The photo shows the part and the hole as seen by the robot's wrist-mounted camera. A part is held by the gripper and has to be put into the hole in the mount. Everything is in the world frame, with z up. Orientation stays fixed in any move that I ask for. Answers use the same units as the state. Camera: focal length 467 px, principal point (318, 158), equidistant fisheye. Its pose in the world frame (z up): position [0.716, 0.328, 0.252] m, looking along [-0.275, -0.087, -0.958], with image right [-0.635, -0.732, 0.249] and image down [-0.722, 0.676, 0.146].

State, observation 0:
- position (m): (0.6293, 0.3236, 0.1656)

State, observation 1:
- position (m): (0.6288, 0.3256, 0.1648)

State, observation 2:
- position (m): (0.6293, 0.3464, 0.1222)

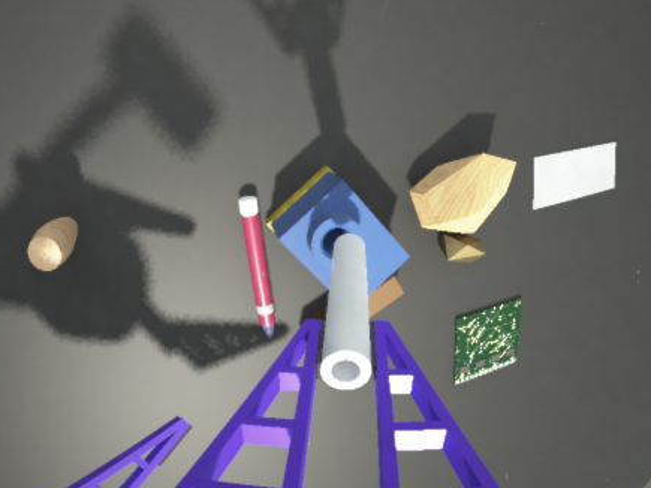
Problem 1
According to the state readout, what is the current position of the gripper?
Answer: (0.6293, 0.3464, 0.1222)

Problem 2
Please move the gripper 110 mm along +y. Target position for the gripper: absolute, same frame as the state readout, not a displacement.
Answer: (0.6293, 0.4564, 0.1222)

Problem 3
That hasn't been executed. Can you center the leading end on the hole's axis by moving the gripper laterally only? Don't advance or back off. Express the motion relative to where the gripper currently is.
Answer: (-0.0022, 0.0023, 0.0000)
